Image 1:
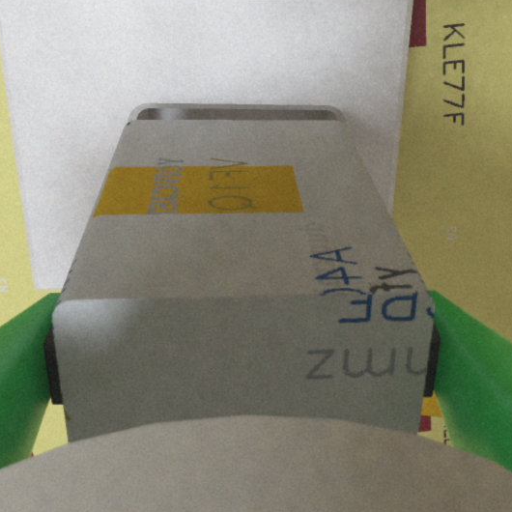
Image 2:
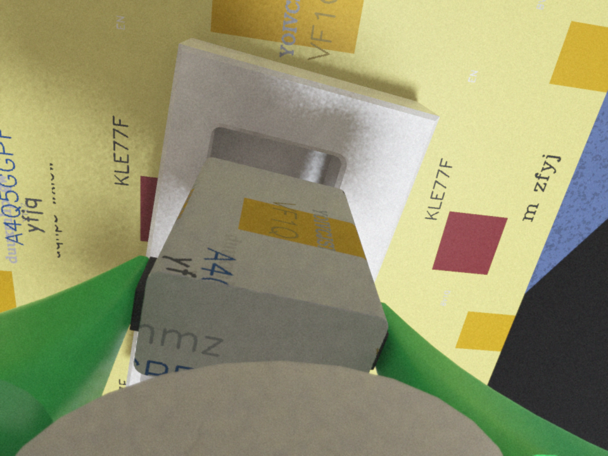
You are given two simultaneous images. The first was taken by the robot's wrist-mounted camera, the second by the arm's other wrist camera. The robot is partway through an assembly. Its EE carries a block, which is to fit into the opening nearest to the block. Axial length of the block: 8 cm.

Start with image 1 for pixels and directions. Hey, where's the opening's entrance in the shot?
[238, 163]
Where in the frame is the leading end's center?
[237, 175]
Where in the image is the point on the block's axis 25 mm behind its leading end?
[239, 219]
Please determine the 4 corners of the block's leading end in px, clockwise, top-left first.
[122, 119], [347, 120], [341, 226], [130, 229]
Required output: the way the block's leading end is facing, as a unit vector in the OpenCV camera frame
[-0.11, -0.42, 0.90]
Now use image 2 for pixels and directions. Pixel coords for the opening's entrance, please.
[271, 177]
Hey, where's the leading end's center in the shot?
[269, 208]
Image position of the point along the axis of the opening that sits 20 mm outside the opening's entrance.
[271, 195]
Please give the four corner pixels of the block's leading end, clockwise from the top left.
[205, 155], [347, 190], [325, 255], [192, 225]
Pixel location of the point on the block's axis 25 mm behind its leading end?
[267, 237]
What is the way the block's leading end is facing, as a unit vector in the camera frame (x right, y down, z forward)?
[-0.04, -0.43, 0.90]
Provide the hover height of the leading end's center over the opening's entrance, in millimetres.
21.0
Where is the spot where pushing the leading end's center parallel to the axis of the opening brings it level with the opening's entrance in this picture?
[269, 188]
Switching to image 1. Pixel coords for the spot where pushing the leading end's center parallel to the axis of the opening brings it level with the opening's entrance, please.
[237, 146]
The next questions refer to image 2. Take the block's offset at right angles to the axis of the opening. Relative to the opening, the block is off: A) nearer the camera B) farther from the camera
B
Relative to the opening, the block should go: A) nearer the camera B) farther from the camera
A
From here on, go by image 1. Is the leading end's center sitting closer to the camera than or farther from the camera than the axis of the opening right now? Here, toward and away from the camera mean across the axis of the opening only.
closer
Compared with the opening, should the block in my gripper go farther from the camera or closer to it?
It should go farther from the camera.
